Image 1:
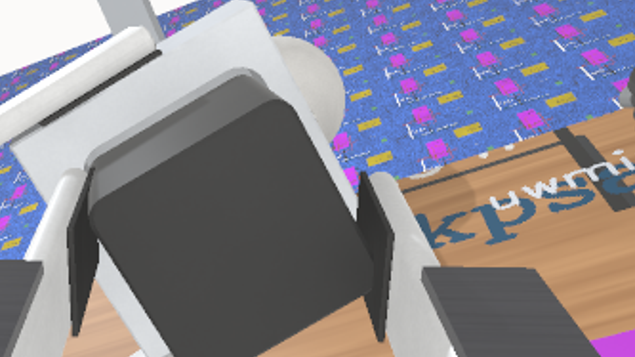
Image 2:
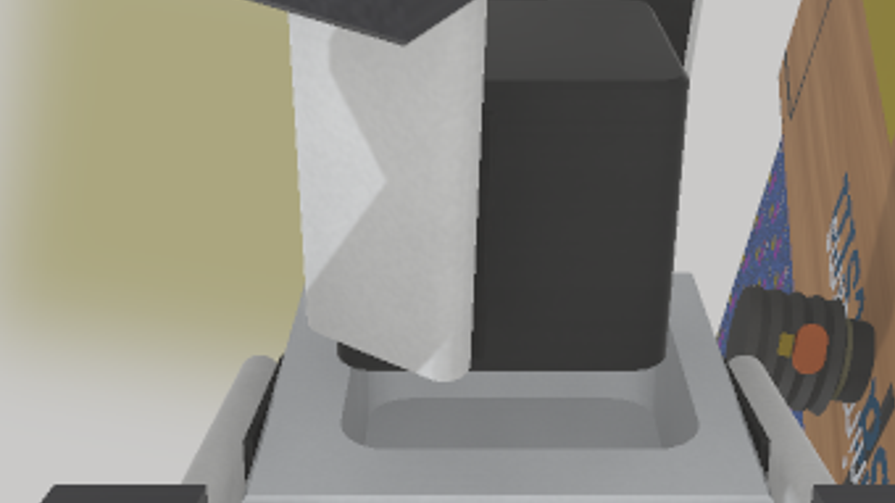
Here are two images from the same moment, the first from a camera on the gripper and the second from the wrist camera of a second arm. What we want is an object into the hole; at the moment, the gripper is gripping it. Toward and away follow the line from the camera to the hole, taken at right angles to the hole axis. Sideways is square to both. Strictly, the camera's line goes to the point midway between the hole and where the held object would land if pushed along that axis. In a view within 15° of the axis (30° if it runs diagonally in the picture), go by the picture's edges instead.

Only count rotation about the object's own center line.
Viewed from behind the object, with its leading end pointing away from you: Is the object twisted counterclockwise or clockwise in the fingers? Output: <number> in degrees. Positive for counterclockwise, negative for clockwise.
30

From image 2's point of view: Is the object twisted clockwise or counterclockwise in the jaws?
Counterclockwise

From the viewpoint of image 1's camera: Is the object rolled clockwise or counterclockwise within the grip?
Counterclockwise

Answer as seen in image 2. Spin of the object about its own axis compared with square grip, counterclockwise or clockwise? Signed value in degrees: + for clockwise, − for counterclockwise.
-30
